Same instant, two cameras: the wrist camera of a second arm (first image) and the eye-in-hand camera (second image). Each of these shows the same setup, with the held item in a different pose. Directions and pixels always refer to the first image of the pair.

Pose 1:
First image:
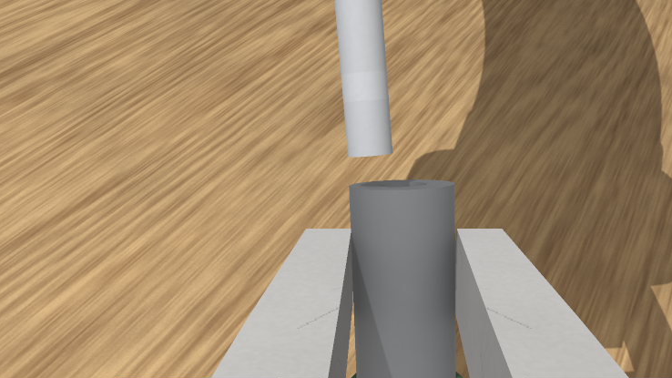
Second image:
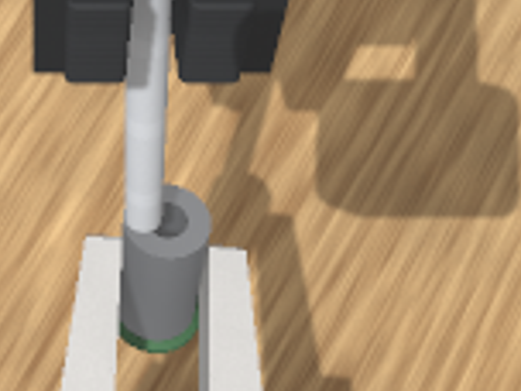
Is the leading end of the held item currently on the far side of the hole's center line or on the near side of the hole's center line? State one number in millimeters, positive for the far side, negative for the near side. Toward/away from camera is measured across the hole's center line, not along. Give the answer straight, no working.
-2.8
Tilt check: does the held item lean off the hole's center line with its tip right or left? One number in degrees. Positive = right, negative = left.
3
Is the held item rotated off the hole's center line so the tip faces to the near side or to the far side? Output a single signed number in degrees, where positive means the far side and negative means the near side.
0
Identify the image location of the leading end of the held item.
(370, 154)
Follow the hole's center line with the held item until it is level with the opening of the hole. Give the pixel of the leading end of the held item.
(371, 187)

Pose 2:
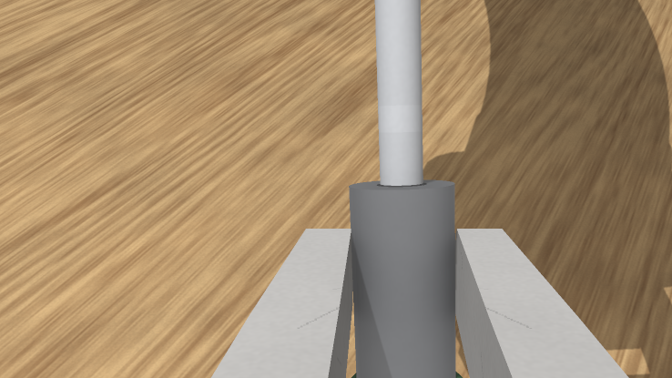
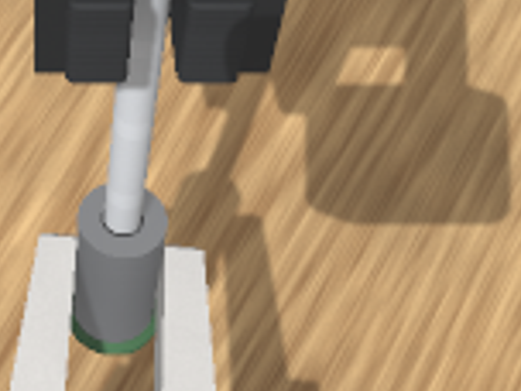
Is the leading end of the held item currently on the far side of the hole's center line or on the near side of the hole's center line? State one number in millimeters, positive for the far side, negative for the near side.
0.0
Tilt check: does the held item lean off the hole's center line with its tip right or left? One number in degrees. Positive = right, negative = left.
0
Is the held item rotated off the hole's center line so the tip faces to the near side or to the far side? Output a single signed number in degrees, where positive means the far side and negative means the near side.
0
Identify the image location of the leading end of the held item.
(401, 183)
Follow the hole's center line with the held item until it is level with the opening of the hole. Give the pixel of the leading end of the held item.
(401, 184)

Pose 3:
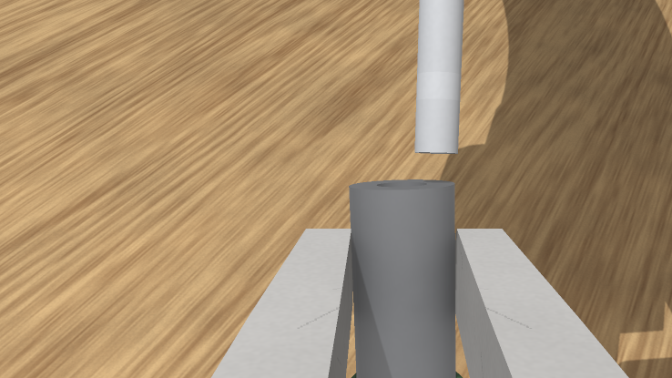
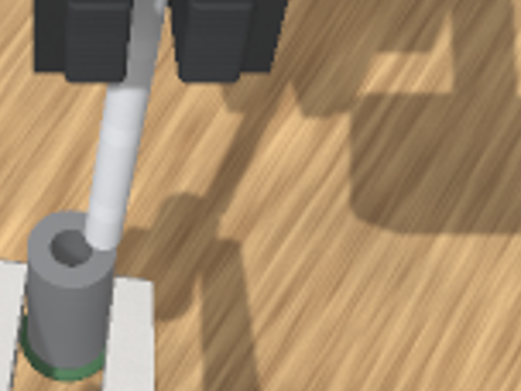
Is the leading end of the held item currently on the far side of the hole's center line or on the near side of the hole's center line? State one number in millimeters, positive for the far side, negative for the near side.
0.9
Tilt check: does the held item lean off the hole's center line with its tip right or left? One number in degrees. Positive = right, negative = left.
-3
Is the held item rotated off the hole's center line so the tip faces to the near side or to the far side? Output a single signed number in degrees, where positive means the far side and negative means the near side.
-5
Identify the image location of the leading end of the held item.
(436, 153)
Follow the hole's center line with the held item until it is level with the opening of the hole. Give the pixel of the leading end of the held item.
(436, 183)

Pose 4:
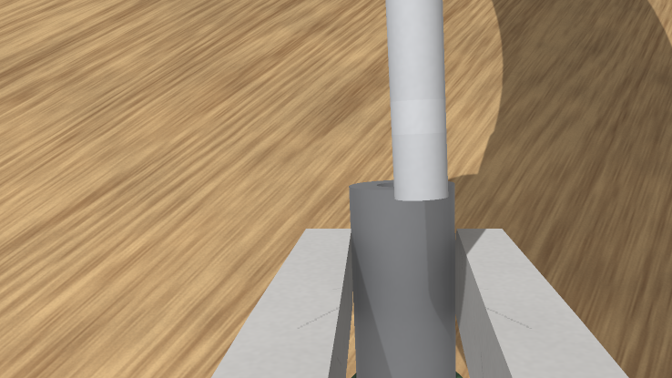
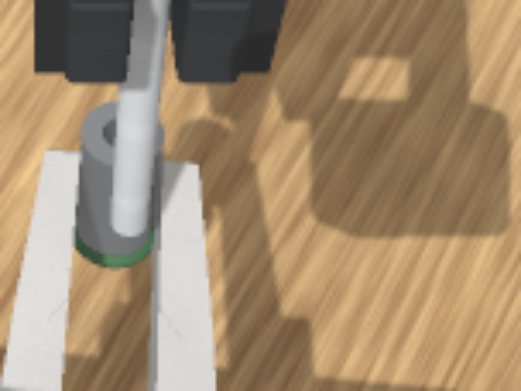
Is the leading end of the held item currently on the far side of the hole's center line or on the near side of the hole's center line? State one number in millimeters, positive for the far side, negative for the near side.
-19.8
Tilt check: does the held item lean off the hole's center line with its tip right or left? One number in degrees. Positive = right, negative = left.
1
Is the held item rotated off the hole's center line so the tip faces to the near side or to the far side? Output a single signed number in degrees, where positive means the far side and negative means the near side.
0
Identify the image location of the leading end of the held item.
(421, 197)
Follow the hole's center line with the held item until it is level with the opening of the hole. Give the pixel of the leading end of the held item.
(421, 199)

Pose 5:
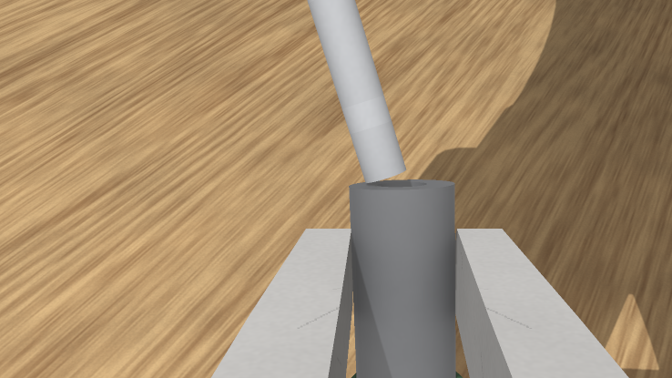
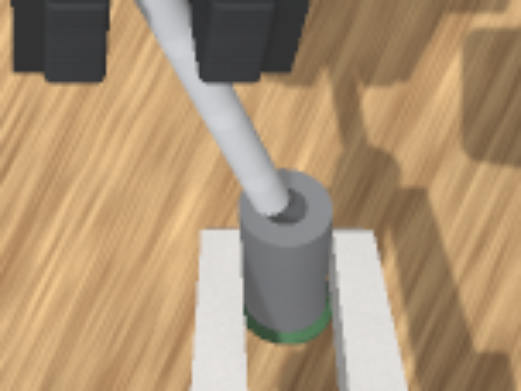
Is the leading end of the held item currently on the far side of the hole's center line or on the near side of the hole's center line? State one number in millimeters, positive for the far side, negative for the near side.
0.8
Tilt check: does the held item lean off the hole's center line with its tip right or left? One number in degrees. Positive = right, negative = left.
16
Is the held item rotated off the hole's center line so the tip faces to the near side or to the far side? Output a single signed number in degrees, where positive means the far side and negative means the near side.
2
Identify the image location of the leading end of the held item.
(385, 176)
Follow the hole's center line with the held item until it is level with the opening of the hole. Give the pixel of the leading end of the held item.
(386, 184)

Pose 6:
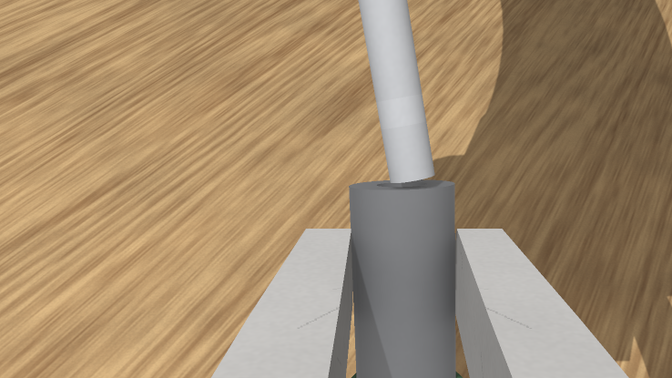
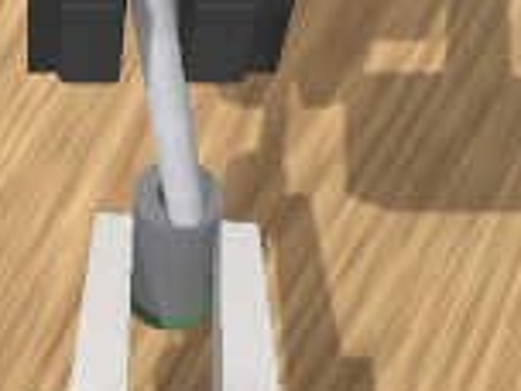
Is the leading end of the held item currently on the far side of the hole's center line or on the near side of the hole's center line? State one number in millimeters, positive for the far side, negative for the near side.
-4.3
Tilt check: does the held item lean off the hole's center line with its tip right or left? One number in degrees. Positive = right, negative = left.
8
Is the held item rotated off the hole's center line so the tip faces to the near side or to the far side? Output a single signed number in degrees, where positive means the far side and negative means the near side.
2
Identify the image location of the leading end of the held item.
(412, 178)
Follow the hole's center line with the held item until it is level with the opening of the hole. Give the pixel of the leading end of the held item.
(412, 186)
